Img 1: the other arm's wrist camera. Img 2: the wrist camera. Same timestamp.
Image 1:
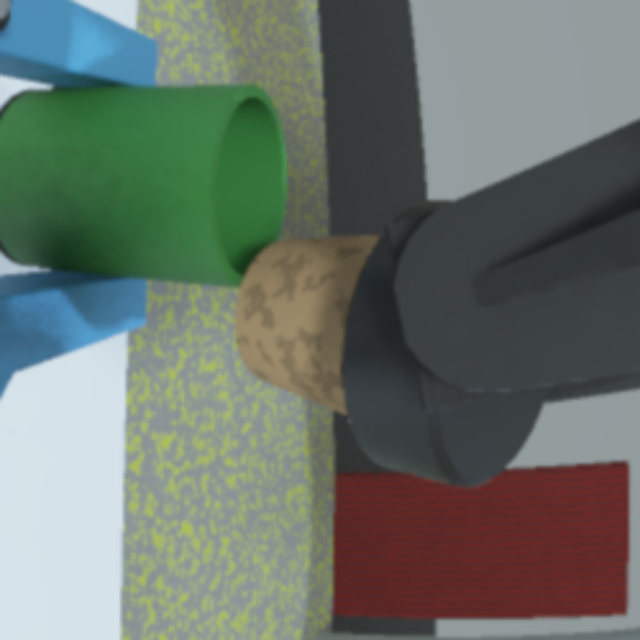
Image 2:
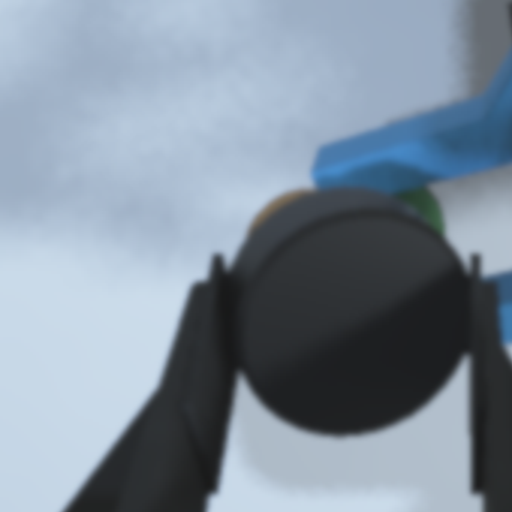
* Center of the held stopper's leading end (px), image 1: [284, 311]
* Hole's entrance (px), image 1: [252, 186]
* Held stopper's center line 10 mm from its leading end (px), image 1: [344, 321]
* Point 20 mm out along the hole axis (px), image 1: [402, 192]
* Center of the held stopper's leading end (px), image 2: [305, 248]
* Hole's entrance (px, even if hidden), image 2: [366, 317]
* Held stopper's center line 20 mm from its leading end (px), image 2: [336, 293]
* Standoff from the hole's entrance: 3.6 mm
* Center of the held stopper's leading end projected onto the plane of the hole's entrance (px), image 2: [308, 238]
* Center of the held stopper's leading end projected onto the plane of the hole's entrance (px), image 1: [259, 309]

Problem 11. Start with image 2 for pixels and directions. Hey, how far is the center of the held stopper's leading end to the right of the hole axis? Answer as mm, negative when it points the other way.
-11.8

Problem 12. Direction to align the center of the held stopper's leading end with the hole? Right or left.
Right

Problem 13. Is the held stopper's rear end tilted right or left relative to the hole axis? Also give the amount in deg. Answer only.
17.8° right

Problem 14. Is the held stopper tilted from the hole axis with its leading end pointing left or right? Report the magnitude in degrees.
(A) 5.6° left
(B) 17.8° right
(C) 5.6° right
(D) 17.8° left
D

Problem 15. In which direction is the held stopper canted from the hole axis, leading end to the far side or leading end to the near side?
Far side

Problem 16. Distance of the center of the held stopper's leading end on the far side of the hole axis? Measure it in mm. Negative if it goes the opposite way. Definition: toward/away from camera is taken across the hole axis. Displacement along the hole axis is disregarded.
-12.6

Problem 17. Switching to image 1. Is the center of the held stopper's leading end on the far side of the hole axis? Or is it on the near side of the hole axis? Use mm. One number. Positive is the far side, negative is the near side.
5.9
